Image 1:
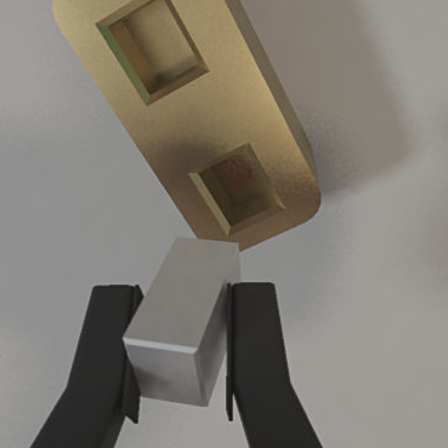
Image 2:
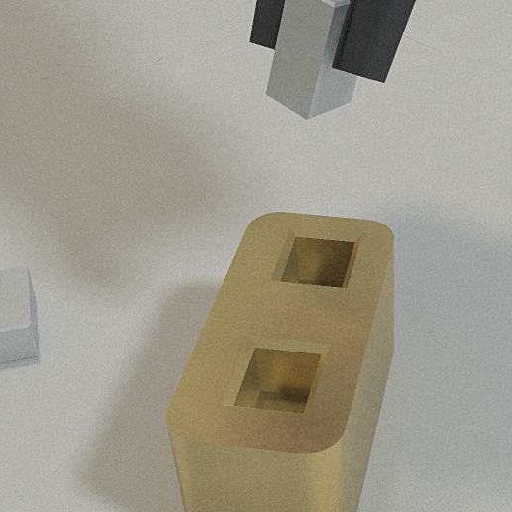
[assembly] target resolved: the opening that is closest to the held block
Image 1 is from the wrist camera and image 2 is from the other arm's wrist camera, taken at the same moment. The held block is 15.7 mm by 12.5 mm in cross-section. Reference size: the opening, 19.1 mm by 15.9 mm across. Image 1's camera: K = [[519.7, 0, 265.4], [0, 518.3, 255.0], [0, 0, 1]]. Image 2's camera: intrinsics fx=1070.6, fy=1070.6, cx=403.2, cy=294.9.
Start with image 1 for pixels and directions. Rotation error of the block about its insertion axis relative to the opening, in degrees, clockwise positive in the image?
+27

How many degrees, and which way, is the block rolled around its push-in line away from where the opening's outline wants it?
27° clockwise.

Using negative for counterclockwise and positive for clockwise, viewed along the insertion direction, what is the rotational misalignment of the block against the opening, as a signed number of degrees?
+27°

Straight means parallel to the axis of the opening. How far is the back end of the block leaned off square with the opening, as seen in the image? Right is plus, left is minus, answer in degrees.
-7°

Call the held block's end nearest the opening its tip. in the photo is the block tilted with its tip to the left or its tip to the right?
right

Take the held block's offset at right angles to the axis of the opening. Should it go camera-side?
No.

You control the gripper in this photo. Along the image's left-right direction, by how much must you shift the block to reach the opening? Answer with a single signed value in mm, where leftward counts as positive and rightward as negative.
-2.4 mm

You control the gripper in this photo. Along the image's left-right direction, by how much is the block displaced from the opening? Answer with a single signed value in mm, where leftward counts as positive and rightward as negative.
+2.4 mm

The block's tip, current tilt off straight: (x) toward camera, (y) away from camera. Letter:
x
